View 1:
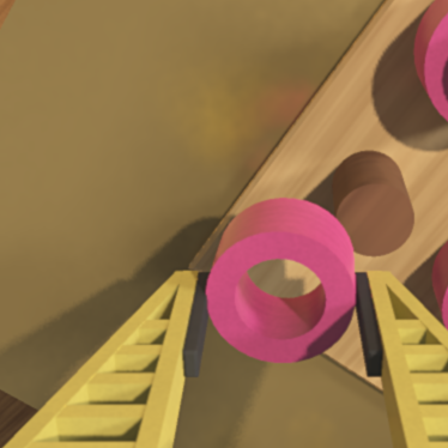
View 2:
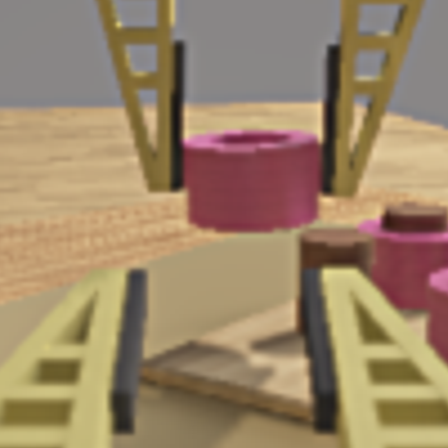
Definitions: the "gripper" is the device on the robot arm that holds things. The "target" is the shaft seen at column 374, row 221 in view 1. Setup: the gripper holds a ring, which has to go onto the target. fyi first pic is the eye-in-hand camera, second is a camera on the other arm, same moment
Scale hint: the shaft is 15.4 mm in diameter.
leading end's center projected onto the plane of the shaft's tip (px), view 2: (252, 241)
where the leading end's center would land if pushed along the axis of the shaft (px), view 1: (286, 251)
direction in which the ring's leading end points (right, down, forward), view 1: [0.07, -0.49, 0.87]

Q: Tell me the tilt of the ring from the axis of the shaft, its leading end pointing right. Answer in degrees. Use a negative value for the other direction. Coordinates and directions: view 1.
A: +3

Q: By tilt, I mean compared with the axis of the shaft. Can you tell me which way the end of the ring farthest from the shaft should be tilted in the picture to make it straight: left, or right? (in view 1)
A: Right
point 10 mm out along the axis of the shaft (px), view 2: (337, 186)
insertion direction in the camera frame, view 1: [0.02, -0.48, 0.88]
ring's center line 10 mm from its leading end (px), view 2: (251, 168)
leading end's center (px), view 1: (286, 261)
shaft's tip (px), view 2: (336, 235)
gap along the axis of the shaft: 4.6 mm
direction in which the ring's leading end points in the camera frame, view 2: [0.04, 0.96, 0.29]
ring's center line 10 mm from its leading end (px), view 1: (282, 285)
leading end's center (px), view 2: (253, 218)

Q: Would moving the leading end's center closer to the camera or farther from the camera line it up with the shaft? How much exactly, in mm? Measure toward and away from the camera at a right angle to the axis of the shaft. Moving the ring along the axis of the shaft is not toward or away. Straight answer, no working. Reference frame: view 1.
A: 4.9 mm closer
